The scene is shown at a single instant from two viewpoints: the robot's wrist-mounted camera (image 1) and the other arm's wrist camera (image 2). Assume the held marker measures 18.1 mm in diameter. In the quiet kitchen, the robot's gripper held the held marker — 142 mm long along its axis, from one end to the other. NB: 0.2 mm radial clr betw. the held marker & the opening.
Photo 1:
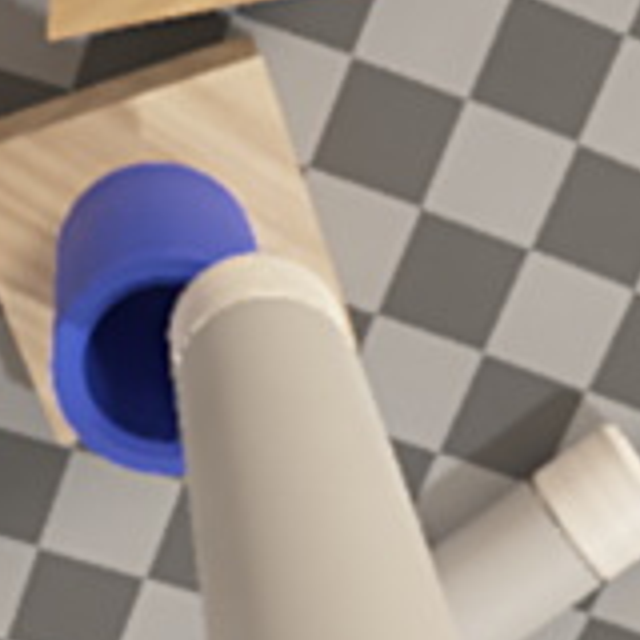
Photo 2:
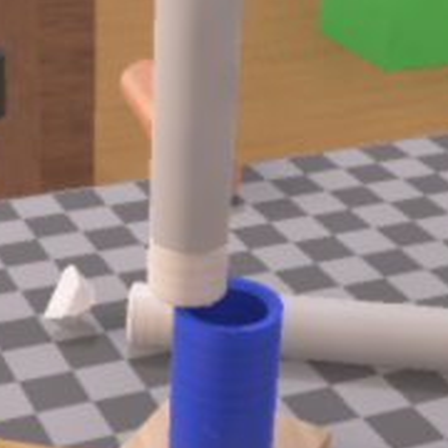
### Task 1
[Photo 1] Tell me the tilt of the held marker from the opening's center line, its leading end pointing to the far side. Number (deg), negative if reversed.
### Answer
0.0

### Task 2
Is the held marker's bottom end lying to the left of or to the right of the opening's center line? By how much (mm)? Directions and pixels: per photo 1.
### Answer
right, 9.7 mm

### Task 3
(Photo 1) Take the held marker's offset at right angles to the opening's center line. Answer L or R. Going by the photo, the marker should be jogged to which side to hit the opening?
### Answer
L

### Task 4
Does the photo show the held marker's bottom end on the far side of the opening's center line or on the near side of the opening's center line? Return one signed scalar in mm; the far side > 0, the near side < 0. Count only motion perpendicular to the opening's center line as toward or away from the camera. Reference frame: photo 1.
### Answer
-2.9
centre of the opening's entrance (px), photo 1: [169, 368]
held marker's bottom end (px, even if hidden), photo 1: [256, 332]
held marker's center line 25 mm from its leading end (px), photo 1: [278, 423]
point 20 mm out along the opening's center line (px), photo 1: [177, 442]
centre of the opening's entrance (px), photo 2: [228, 303]
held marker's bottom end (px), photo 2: [186, 290]
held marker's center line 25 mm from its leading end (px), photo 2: [190, 192]
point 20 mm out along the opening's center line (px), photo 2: [232, 224]
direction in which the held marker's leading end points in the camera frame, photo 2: [-0.01, 0.92, 0.40]
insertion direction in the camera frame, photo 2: [-0.01, 0.92, 0.40]
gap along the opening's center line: 1.0 mm
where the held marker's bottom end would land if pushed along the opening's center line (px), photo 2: [186, 294]
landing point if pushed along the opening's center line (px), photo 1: [255, 329]
